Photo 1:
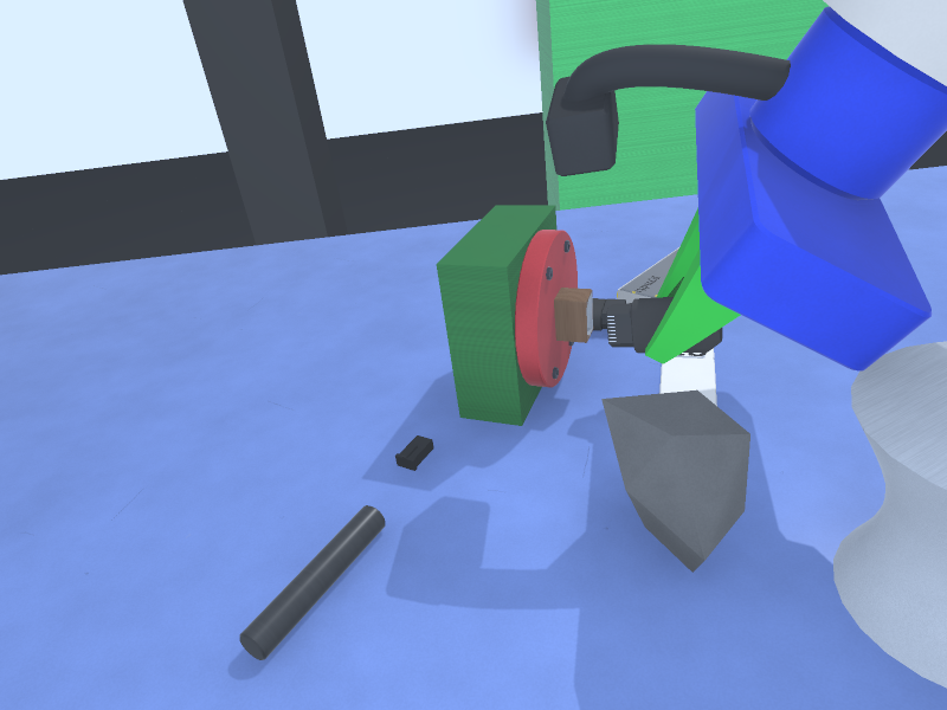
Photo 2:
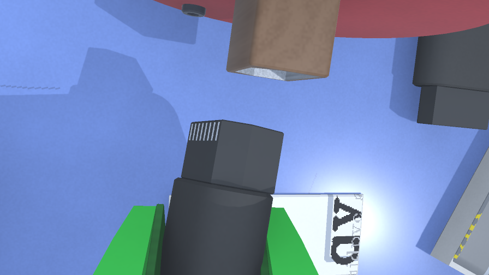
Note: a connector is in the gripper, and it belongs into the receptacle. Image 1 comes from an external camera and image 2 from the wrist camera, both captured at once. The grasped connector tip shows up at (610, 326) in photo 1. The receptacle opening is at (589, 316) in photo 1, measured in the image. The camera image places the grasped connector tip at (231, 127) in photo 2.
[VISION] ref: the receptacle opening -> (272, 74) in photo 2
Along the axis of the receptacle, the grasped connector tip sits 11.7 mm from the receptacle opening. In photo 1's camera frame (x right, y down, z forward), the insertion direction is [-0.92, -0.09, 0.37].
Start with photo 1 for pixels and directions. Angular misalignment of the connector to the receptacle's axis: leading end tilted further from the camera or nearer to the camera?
Further
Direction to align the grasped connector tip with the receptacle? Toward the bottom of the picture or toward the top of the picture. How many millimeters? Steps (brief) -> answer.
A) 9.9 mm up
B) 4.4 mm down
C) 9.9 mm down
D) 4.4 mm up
Leading end at (610, 326), receptacle at (589, 316)
Gap along the axis ≈ 11.7 mm
Pushed straight in, it lands at (587, 324)
Its miss has a component of 9.0 px toward the bottom of the picture
Scale that way ≈ 2.03 px/mm
Offset = 9.0 / 2.03 = 4.4 mm
Answer: D
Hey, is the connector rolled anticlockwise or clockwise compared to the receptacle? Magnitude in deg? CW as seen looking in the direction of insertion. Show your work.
Across its leading end, its midline runs from (609, 306) to (612, 346)
Matched to the receptacle, that would run from (607, 308) to (614, 344)
So it's rolled about 16° clockwise
Answer: Clockwise, 16 degrees
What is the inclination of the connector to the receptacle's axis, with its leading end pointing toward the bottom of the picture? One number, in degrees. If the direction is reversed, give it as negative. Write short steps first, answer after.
Leading end at (610, 326)
20 mm back along its center line: (652, 325)
If it were straight, that would be at (653, 329)
The difference has a component of 4.3 px toward the top of the picture
At about 2.13 px/mm, that's 4.3 / 2.13 = 2.0 mm
Its back end leans asin(2.0 / 20) = 6° that way, so its leading end points toward the bottom of the picture
Answer: 6
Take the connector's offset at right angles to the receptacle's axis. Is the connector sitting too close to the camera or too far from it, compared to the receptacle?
Too close
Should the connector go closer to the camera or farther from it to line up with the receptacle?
Farther
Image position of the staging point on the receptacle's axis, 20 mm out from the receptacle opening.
(630, 318)
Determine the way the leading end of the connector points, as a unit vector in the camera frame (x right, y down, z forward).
[-0.87, 0.01, 0.50]
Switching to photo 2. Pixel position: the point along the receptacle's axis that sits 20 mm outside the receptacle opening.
(258, 171)
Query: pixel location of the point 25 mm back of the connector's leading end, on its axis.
(209, 250)
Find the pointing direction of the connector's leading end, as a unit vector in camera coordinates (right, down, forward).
[0.17, -0.98, 0.10]
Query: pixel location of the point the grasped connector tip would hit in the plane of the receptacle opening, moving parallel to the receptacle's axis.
(239, 69)
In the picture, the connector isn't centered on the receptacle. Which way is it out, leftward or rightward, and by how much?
Leftward, 6.7 mm
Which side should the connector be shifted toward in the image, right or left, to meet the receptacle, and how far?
Right, 6.7 mm
